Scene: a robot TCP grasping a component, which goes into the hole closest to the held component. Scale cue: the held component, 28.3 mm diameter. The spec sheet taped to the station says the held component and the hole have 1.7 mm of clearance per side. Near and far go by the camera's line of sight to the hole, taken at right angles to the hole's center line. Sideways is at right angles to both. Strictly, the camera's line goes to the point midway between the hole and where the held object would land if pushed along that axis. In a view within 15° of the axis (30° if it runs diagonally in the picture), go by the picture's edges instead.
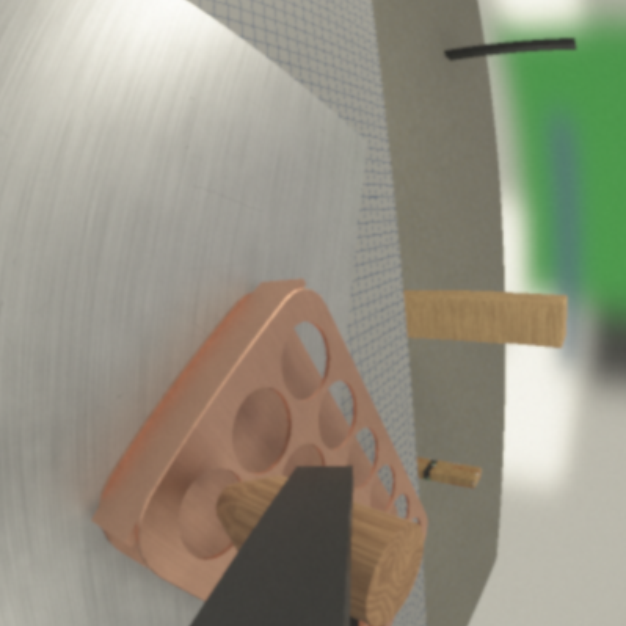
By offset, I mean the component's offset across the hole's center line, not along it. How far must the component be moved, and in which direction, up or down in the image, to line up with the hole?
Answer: 5.4 mm down

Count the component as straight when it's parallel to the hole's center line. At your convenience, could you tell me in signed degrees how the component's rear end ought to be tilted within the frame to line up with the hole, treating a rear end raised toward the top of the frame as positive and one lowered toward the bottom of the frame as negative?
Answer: +5°

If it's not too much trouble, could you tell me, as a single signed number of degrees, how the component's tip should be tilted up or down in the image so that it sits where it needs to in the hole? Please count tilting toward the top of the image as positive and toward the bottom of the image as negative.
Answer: -5°

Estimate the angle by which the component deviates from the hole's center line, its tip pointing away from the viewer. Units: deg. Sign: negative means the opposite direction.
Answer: 1

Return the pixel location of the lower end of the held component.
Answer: [232, 503]

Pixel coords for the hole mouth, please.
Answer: [215, 514]

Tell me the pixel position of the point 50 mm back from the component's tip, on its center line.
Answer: [360, 561]

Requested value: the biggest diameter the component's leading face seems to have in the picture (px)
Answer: 43 px

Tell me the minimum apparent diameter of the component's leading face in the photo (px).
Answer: 30 px

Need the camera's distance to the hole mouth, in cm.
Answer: 15.0 cm

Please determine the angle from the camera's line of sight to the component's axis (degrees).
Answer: 46°

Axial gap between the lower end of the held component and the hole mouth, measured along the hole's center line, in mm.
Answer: 6.8 mm

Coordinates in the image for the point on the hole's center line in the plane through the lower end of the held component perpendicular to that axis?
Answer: [229, 520]

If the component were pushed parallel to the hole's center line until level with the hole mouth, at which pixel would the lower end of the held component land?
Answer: [218, 498]
